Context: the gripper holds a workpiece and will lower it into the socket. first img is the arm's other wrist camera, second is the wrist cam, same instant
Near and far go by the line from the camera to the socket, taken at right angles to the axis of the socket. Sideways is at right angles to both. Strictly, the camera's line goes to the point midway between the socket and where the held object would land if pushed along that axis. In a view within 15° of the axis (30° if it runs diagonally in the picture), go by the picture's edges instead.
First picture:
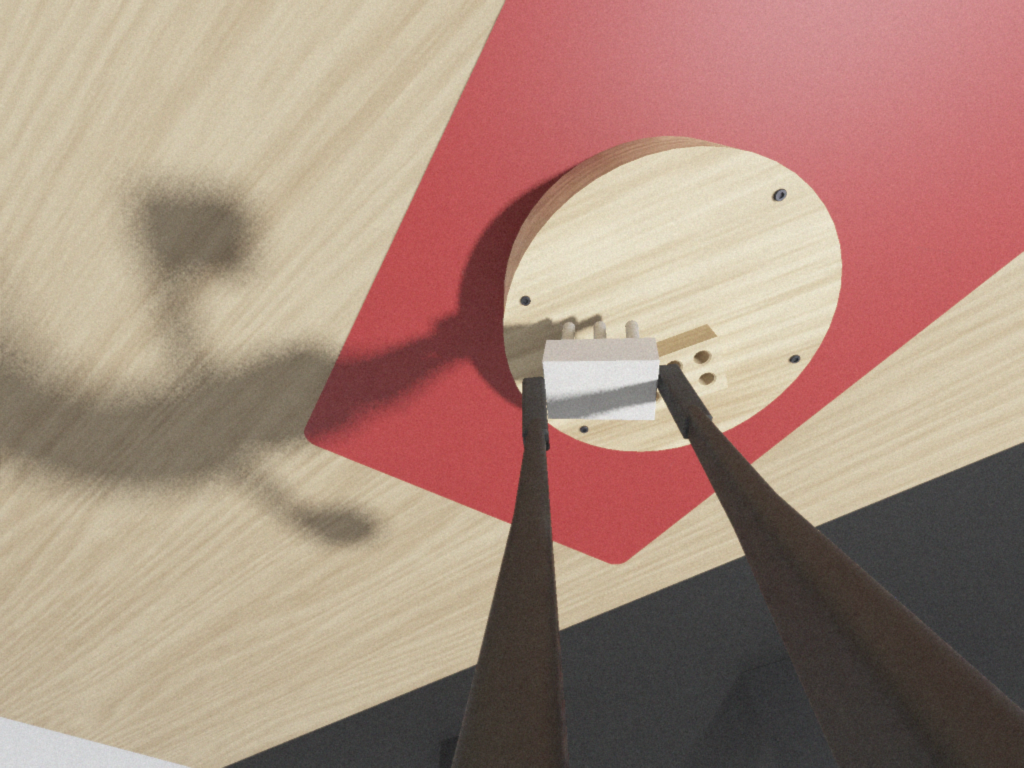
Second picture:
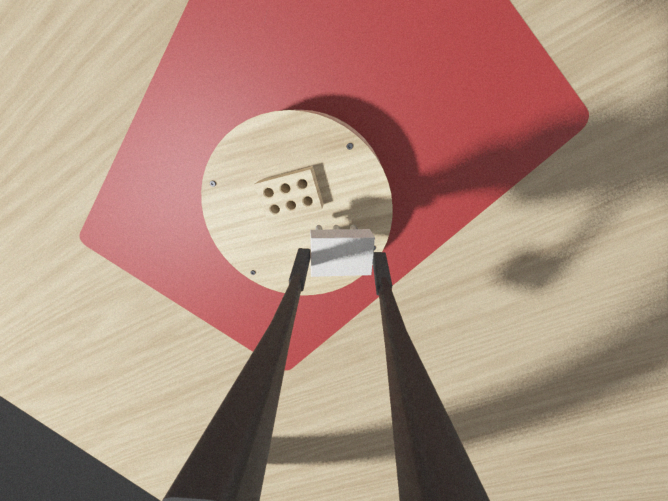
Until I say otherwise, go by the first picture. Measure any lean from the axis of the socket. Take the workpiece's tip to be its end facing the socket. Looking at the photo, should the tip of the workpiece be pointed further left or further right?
It should be pointed further left.
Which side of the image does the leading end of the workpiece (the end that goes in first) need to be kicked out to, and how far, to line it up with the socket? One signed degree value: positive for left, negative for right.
10°
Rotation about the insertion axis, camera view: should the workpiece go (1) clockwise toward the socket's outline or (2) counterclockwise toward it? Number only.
2
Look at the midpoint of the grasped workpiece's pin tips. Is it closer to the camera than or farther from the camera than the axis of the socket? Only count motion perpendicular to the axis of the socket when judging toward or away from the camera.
closer
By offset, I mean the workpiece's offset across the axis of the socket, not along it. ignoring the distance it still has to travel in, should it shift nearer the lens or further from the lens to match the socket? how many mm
further from the lens, 36.3 mm
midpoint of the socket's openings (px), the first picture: [676, 378]
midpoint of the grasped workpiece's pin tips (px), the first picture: [600, 339]
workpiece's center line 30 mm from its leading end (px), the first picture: [599, 384]
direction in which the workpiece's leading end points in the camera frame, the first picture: [0.16, -0.60, 0.78]
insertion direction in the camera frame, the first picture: [-0.01, -0.56, 0.83]
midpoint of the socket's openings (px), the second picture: [288, 197]
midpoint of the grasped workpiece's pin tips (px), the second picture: [335, 235]
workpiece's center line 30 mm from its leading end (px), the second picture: [341, 254]
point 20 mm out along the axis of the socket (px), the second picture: [281, 206]
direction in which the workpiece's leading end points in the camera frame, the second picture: [-0.11, -0.42, 0.90]
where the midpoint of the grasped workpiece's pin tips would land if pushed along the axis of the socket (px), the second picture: [336, 234]
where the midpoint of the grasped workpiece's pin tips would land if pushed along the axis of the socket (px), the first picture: [598, 336]
